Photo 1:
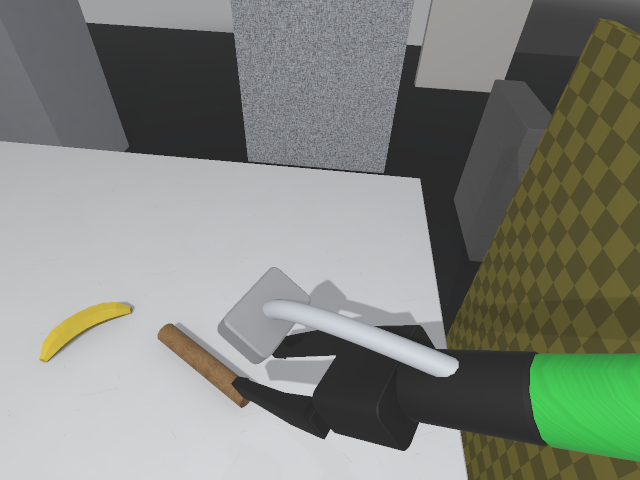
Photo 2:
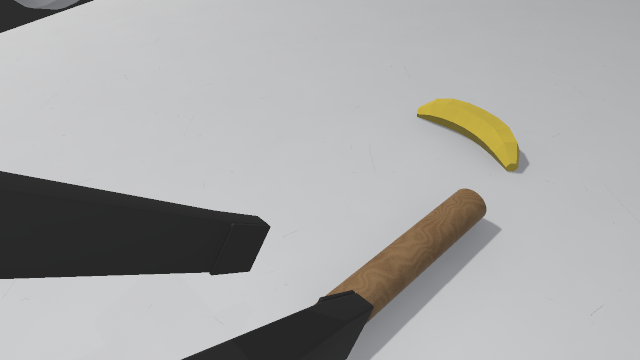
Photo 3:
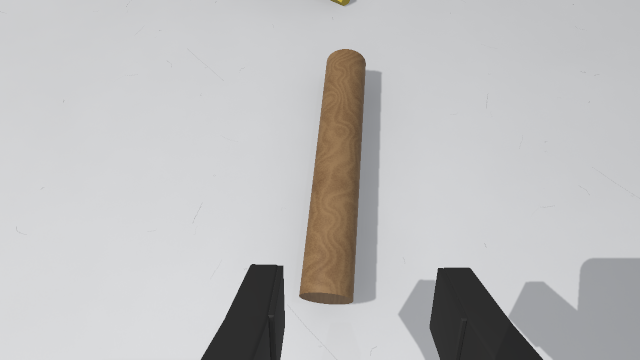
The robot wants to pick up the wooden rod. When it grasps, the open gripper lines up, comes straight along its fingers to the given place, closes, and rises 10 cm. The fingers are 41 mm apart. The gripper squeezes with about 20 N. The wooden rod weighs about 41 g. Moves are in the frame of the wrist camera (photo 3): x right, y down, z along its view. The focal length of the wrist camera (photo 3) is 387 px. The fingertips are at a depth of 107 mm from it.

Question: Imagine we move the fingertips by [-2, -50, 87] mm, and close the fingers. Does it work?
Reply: No

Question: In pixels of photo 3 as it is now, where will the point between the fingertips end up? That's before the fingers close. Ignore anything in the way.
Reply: [337, 144]

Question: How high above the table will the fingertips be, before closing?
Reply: 30 mm

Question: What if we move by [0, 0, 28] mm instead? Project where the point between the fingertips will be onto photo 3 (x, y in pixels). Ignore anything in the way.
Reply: [349, 272]

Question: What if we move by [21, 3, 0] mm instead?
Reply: [433, 306]
